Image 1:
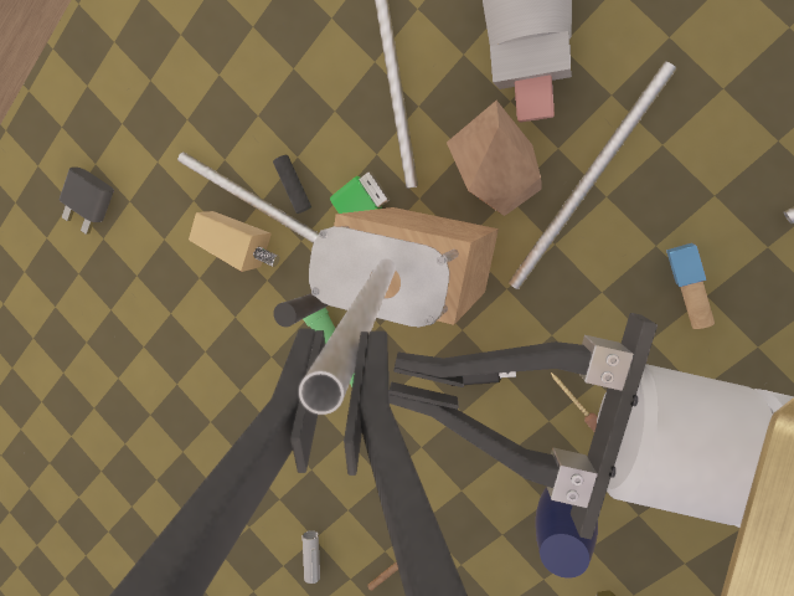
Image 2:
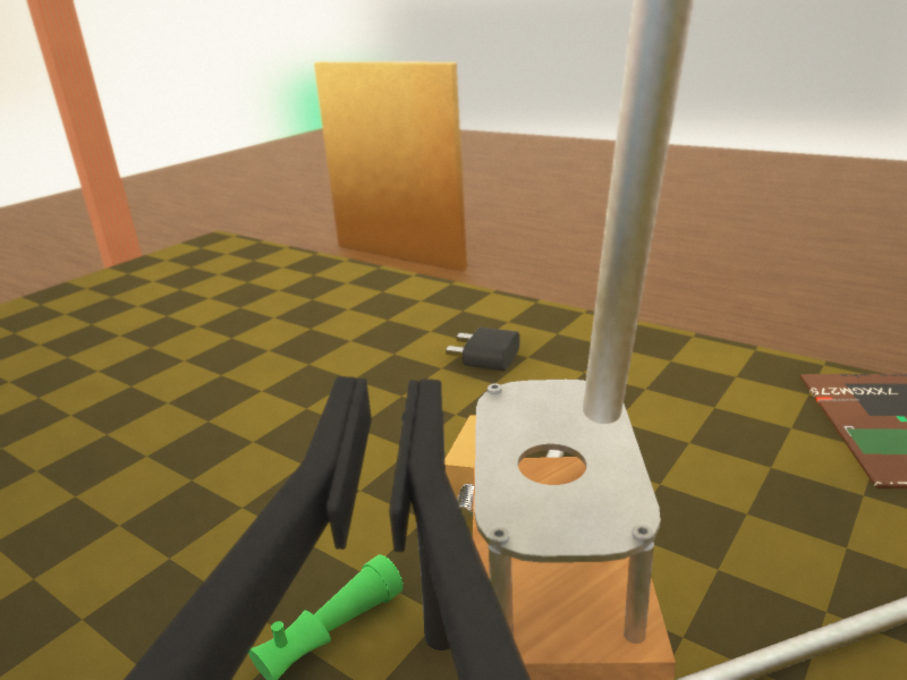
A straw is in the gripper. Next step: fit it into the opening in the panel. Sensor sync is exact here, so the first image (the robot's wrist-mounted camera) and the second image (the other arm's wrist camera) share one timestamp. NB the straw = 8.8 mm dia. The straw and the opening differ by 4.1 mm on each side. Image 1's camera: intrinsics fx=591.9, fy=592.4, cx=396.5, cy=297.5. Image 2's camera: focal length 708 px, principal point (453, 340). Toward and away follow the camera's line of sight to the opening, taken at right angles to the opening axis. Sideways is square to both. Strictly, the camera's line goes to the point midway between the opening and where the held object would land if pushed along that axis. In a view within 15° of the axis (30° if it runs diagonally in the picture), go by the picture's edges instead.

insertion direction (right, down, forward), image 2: [0.06, 0.89, 0.44]
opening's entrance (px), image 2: (551, 463)
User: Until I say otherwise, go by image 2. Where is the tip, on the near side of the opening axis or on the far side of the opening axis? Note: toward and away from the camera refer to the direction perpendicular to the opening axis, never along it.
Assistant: near side
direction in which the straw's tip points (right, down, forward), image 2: [0.03, 0.76, 0.65]
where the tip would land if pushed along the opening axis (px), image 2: (599, 475)
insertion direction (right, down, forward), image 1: [0.30, -0.18, 0.94]
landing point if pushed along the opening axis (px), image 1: (398, 263)
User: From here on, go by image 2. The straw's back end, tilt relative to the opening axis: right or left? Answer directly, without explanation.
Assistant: right
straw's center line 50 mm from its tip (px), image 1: (376, 287)
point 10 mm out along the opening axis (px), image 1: (378, 285)
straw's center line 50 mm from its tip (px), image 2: (630, 221)
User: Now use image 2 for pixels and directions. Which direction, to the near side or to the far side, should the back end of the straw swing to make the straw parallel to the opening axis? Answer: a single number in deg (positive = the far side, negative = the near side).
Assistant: +14
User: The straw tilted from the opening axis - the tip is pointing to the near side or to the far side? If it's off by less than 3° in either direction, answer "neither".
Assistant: far side
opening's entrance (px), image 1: (384, 282)
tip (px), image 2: (602, 409)
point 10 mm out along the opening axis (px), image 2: (552, 429)
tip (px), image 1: (386, 268)
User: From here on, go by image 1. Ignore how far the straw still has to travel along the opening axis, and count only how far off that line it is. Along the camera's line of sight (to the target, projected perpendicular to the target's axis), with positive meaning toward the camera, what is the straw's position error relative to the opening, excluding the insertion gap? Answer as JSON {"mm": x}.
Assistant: {"mm": 11}
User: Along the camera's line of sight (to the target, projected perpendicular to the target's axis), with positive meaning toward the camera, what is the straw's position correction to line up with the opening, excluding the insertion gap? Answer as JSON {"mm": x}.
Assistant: {"mm": -11}
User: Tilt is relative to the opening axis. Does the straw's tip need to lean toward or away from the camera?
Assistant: It needs to lean toward the camera.
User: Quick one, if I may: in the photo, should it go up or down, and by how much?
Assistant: Down, 6 mm
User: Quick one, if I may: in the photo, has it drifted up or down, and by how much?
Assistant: Up, 6 mm
